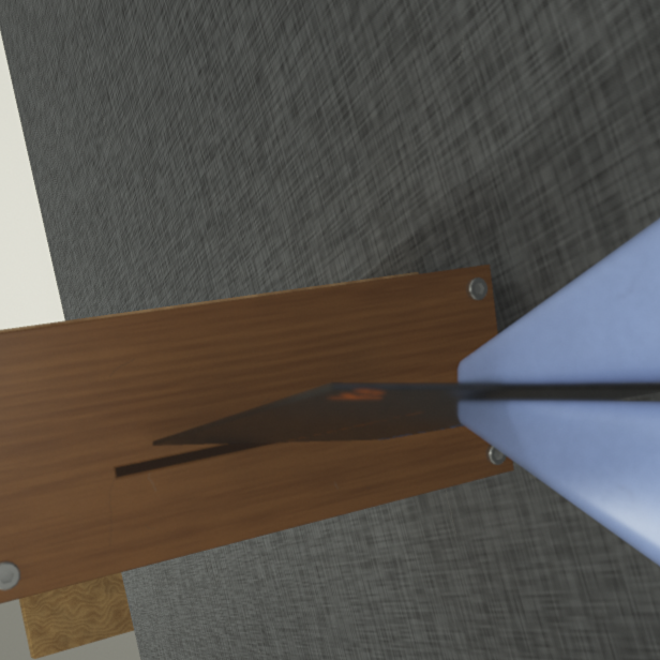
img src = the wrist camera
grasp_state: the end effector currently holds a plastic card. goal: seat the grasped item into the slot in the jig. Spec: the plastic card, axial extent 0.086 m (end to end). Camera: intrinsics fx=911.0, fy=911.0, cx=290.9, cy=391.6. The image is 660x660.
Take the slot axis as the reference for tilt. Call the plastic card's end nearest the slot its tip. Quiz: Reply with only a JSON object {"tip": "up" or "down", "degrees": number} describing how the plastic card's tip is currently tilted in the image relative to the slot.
{"tip": "down", "degrees": 9}
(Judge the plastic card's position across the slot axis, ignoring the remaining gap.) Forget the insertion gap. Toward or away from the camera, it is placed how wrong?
Too far away from the camera
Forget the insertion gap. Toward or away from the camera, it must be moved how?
Toward the camera
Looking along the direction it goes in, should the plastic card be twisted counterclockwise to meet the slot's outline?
Yes.
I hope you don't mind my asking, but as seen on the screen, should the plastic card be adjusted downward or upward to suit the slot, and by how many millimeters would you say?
Downward, 3 mm
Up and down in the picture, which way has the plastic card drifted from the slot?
Up
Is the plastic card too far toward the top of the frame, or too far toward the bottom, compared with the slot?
Too far toward the top
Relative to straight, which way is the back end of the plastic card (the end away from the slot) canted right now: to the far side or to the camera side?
Camera side
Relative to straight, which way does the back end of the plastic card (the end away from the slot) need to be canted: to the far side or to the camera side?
Far side
